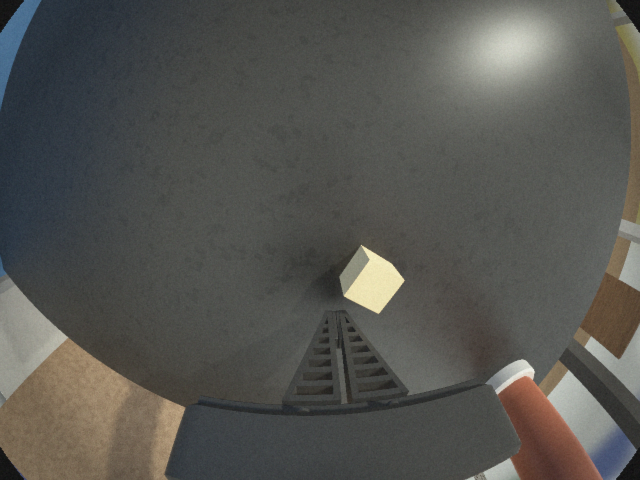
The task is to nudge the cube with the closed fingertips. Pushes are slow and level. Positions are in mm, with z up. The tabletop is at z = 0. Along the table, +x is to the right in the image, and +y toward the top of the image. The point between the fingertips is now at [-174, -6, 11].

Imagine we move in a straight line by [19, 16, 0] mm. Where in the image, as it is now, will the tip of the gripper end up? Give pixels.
[367, 292]

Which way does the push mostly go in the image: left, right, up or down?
right

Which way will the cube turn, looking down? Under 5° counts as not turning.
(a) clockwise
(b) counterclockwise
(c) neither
b

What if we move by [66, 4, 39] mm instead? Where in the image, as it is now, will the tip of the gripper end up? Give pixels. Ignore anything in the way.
[464, 340]
